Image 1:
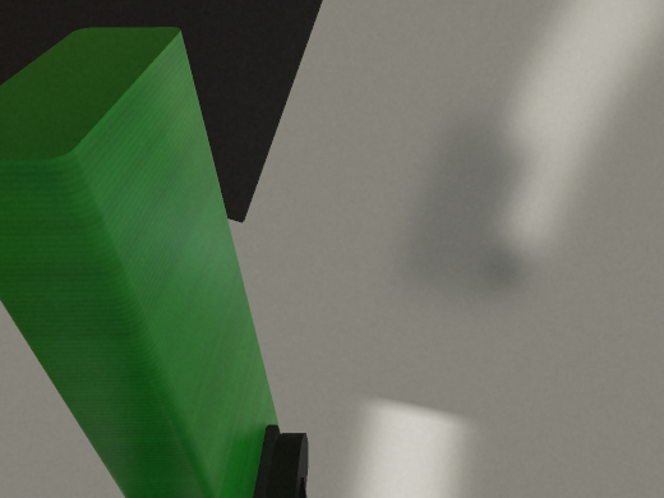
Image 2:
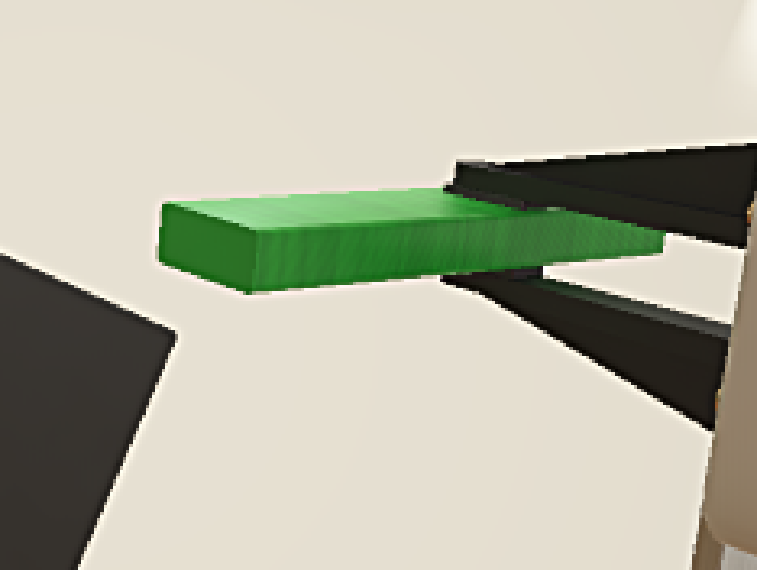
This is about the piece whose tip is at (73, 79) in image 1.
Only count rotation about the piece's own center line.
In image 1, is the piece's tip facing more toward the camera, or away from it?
Toward
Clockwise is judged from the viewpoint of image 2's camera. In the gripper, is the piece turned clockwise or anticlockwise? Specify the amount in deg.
0°
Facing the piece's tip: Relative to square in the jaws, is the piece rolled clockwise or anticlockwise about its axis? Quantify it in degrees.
0°
